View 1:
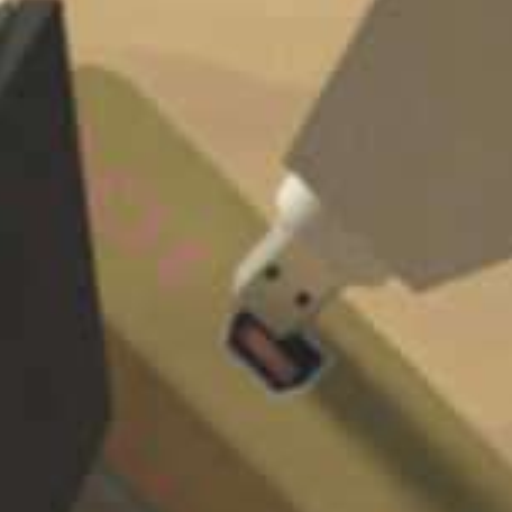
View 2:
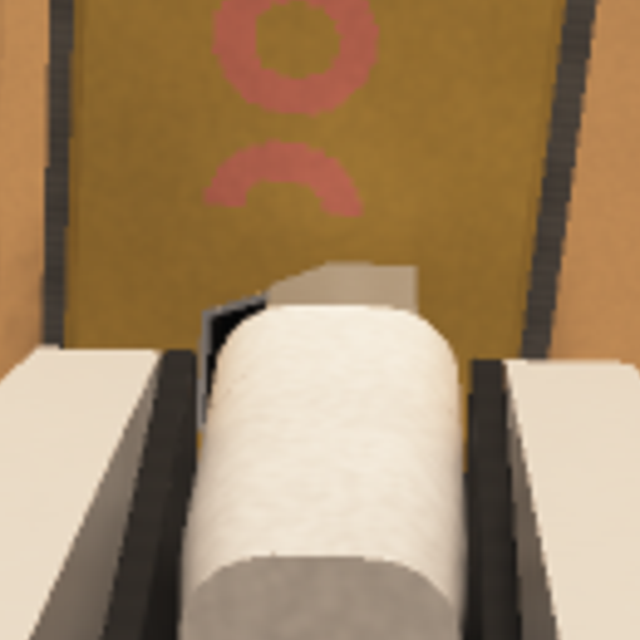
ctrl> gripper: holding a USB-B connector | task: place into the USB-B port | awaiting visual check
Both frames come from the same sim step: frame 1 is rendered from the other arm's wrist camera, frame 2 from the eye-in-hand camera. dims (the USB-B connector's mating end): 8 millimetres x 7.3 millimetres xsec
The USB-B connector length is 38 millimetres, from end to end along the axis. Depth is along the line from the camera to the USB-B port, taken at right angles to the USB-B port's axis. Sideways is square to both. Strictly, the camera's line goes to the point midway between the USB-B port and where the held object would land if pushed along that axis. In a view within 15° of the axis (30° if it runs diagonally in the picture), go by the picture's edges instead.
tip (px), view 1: (272, 297)
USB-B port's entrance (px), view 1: (272, 347)
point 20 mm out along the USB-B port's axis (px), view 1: (396, 234)
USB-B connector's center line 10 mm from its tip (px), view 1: (330, 238)
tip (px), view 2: (341, 338)
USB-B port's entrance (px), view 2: (283, 377)
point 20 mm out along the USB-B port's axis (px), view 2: (262, 552)
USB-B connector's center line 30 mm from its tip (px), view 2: (324, 599)
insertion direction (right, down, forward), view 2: [0.05, -0.50, 0.86]
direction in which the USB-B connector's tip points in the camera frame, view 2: [0.05, -0.47, 0.88]
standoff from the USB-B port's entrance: 1.7 mm
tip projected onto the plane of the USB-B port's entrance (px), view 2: (342, 325)
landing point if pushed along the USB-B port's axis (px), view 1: (262, 306)
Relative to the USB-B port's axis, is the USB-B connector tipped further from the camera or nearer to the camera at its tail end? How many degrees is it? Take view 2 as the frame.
nearer, 2°
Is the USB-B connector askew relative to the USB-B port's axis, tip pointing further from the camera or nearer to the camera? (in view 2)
further
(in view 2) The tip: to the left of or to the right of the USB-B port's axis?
right
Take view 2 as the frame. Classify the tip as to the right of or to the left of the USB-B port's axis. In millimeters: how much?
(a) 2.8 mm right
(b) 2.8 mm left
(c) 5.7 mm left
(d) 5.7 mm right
a
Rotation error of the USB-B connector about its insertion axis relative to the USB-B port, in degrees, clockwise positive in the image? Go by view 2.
-4
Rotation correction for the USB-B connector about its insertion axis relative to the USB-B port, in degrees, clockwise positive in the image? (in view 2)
+4
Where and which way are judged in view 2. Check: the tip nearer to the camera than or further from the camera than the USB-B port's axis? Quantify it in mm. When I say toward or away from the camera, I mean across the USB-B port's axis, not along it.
nearer, 3.2 mm
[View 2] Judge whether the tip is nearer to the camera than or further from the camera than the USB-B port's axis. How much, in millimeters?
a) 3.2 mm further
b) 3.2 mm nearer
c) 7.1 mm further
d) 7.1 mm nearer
b
